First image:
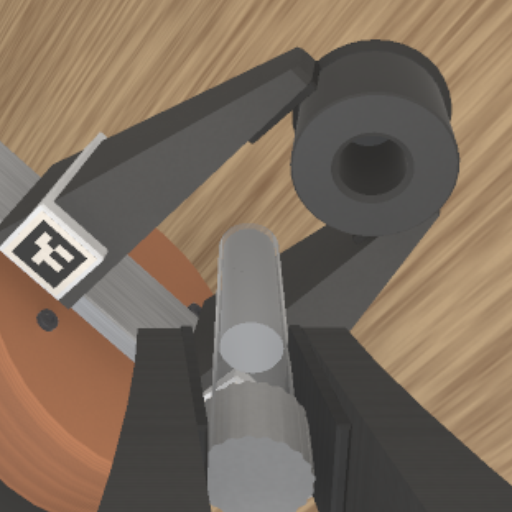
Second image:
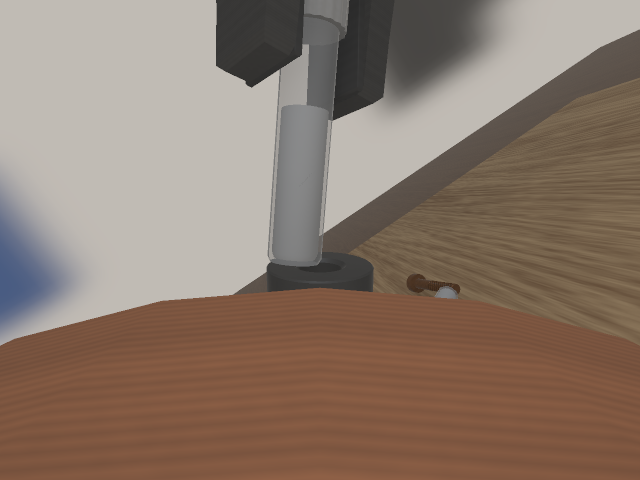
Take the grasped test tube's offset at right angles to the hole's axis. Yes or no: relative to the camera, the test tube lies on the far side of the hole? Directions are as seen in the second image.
No
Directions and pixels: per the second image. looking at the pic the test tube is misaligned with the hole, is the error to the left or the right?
to the left
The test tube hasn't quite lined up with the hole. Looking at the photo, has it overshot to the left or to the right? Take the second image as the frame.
It has overshot to the left.
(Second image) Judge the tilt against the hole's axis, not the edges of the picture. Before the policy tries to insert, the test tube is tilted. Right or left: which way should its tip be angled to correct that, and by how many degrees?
Right, 5 degrees
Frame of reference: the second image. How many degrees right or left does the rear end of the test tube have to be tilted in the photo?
5° left.
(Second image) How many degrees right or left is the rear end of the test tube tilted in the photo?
5° right.
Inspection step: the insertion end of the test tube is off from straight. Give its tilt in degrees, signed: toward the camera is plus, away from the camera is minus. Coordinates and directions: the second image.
7°
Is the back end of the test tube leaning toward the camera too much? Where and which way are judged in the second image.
No
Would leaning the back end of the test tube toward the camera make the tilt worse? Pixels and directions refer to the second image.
No
